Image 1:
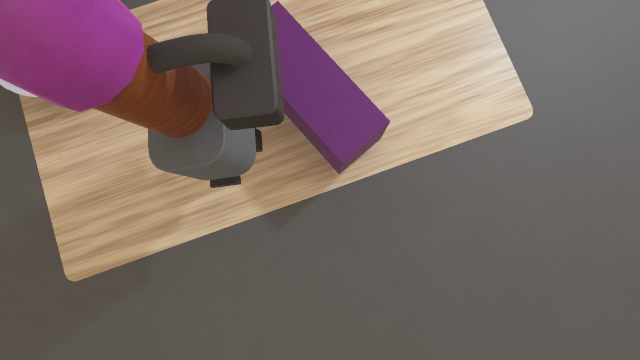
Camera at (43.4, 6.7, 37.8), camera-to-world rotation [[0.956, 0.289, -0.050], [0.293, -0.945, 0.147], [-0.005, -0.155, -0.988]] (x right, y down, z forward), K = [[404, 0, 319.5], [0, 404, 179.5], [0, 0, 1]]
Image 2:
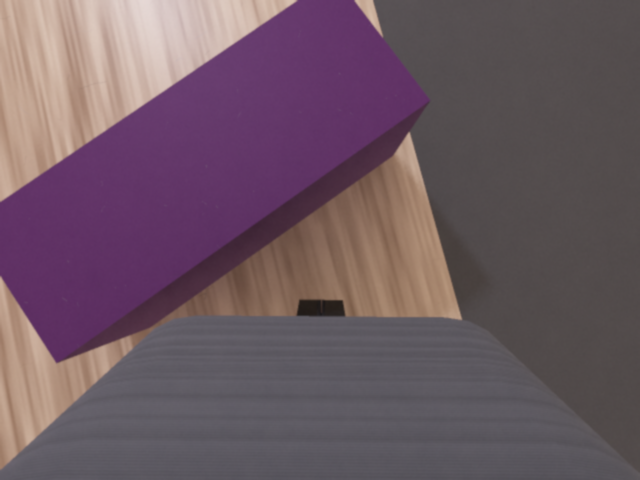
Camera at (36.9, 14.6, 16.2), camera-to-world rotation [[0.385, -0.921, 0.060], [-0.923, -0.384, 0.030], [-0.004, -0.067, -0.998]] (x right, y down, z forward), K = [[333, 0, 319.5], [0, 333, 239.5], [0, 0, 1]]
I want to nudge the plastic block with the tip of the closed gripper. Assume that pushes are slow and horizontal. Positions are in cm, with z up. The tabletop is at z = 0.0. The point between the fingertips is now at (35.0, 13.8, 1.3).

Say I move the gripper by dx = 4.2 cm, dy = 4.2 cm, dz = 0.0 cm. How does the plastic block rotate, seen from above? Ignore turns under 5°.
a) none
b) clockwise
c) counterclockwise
c

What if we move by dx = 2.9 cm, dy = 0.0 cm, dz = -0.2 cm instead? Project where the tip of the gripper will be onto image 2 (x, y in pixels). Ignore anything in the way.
(345, 249)
